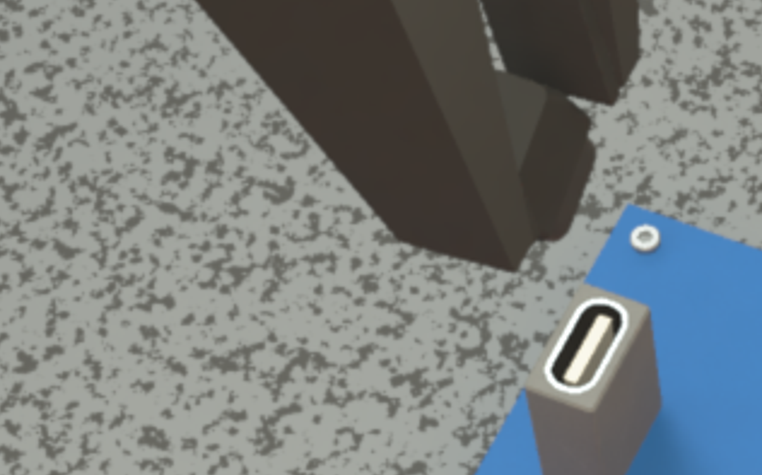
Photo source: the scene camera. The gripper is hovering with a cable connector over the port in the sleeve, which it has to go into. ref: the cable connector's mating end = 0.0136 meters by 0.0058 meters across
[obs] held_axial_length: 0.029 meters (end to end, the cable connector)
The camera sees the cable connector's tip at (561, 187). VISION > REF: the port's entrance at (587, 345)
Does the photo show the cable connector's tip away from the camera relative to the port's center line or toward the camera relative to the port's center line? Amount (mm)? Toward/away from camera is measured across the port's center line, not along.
toward, 3.9 mm
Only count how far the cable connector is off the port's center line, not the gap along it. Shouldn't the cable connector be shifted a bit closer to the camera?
No
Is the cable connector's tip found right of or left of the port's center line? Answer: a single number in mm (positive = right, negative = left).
+0.1
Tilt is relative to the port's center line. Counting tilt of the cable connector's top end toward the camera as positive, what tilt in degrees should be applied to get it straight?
-23°
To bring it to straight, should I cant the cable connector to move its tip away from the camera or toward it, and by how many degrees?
Tip toward the camera, 23°
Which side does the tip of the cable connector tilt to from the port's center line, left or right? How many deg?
right, 13°
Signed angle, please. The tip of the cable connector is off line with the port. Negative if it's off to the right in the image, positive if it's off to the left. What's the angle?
-13°
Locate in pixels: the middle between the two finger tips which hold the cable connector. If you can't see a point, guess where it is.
(525, 157)
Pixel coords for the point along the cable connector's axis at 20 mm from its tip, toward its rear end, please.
(515, 154)
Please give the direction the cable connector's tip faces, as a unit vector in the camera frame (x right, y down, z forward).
[0.14, 0.03, 0.99]
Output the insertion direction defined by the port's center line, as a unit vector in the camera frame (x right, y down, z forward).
[-0.01, 0.46, 0.89]
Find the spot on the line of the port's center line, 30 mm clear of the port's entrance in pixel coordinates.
(565, 212)
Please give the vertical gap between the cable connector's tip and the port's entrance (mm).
40.4 mm
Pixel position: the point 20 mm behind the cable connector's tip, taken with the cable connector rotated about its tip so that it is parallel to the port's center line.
(544, 82)
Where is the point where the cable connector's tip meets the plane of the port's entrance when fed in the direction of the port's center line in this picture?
(592, 369)
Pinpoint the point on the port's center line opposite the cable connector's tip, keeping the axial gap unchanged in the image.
(556, 161)
